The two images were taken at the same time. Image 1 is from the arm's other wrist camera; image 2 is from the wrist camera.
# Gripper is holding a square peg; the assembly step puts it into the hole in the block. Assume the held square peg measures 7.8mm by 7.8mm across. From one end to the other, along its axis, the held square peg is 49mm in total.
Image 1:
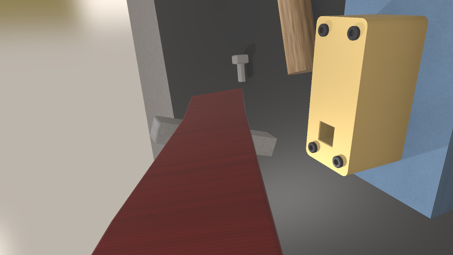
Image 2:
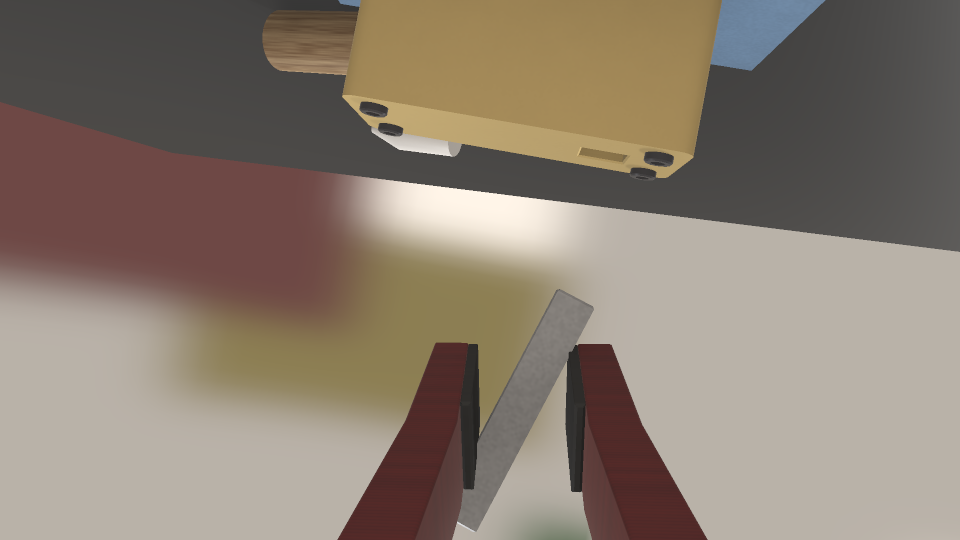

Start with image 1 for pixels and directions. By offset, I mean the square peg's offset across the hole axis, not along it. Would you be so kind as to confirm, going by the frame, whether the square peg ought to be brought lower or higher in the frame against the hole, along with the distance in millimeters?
Lower, 0.7 mm
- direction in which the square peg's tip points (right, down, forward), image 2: [0.47, -0.88, -0.02]
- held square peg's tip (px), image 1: (270, 144)
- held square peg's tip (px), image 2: (575, 297)
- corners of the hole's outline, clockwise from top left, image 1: (320, 121), (334, 127), (331, 146), (318, 139)
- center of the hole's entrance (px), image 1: (325, 133)
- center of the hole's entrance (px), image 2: (602, 156)
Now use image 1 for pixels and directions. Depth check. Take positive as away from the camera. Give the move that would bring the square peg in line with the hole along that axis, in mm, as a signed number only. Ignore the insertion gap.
-1.3
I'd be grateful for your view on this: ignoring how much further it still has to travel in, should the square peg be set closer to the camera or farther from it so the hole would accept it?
closer
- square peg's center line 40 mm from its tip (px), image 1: (179, 132)
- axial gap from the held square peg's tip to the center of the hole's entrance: 28.3 mm
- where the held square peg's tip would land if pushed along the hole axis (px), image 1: (323, 132)
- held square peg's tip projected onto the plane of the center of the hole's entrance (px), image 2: (601, 157)
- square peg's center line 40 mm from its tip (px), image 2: (481, 475)
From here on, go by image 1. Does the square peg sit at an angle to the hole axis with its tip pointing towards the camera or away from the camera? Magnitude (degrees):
away, 7°
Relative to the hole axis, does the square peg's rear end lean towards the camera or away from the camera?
towards
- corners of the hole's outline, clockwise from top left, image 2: (582, 147), (628, 155), (621, 164), (578, 156)
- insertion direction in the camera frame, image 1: [0.91, -0.16, 0.39]
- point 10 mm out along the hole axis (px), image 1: (307, 137)
